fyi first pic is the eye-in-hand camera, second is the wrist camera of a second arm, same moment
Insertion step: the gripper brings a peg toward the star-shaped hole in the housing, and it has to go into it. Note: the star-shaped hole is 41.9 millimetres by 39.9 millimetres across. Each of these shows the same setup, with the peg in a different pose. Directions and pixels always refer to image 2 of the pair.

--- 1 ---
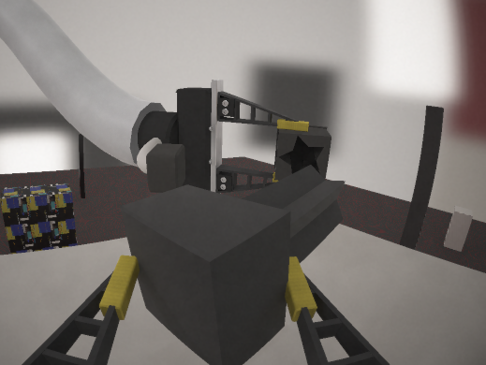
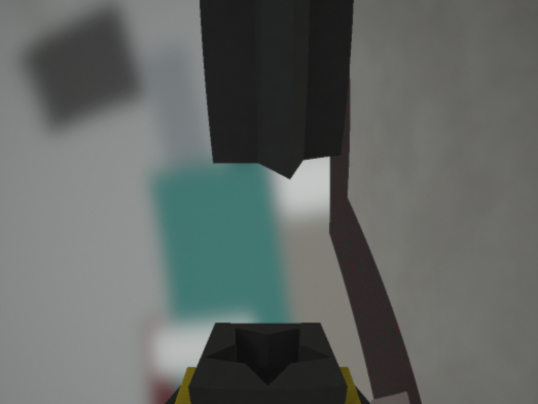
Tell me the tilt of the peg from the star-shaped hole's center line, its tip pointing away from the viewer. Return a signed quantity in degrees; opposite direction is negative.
+33
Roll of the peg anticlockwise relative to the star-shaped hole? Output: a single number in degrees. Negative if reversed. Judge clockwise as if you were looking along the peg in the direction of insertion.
+9
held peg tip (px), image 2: [275, 149]

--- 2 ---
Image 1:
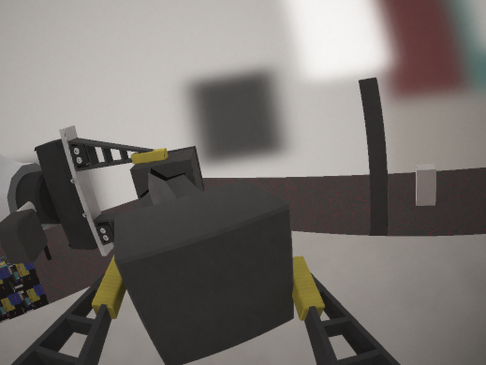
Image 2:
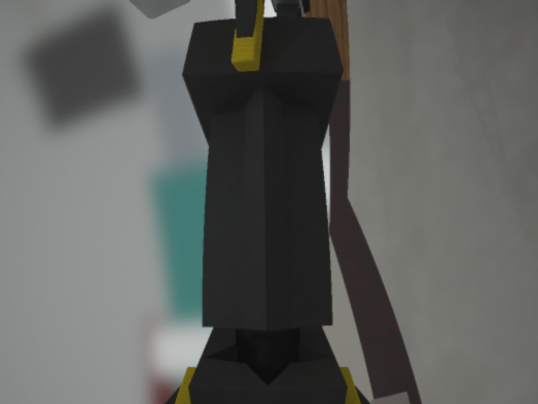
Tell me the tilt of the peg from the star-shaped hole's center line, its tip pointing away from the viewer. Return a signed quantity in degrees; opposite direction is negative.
-21
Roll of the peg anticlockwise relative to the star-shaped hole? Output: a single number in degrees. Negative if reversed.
-1
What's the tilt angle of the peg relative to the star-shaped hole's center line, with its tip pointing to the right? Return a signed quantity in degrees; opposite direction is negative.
+1
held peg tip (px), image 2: [267, 326]

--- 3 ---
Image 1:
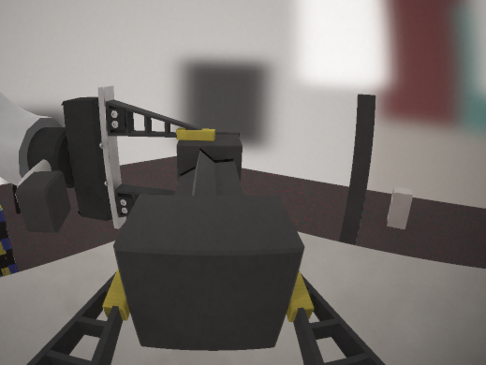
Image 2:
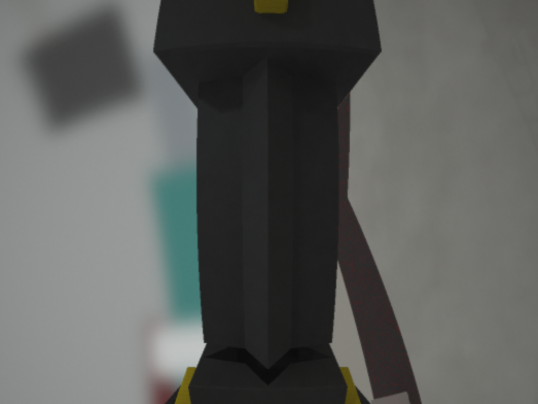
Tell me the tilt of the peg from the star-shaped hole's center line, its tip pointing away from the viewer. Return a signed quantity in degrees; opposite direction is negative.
0
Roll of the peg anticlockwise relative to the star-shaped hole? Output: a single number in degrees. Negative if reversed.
0
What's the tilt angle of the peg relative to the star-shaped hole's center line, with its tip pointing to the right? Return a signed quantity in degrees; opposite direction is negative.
0
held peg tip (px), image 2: [267, 335]

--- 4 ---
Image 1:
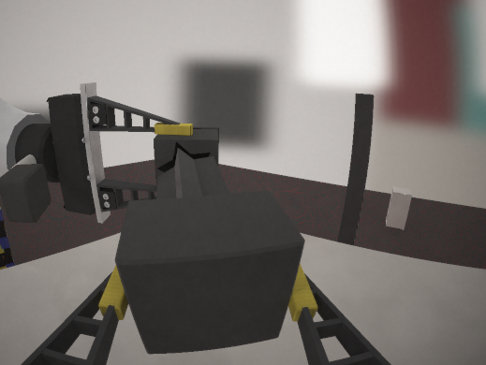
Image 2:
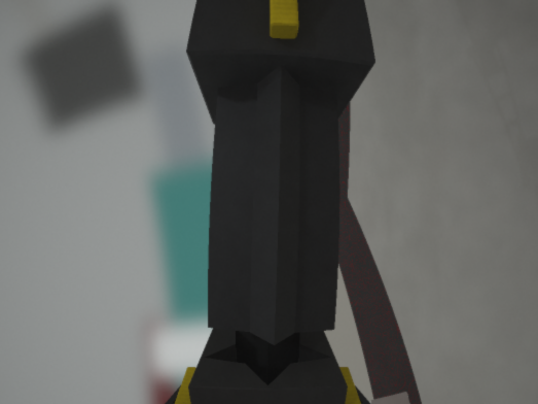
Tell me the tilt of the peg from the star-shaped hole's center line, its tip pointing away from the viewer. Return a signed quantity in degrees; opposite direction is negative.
-8
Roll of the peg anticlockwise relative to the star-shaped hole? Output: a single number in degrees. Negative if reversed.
+2
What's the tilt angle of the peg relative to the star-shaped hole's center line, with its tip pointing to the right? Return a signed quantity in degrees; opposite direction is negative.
-2
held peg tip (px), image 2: [270, 324]
